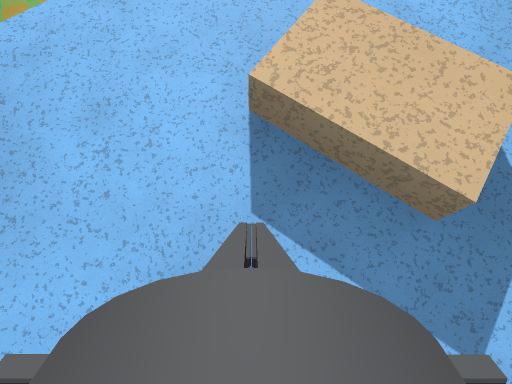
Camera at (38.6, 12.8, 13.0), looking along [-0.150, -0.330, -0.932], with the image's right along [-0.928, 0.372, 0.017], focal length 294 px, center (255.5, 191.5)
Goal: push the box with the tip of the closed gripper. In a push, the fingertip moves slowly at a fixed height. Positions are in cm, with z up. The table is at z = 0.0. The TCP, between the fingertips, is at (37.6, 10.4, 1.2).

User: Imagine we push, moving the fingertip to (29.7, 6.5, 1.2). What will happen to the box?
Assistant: It slides along with almost no turn.

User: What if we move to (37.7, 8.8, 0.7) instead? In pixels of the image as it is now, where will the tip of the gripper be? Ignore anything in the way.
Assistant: (236, 209)

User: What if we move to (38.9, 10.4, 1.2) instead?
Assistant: (221, 248)

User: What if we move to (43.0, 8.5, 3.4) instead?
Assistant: (76, 230)
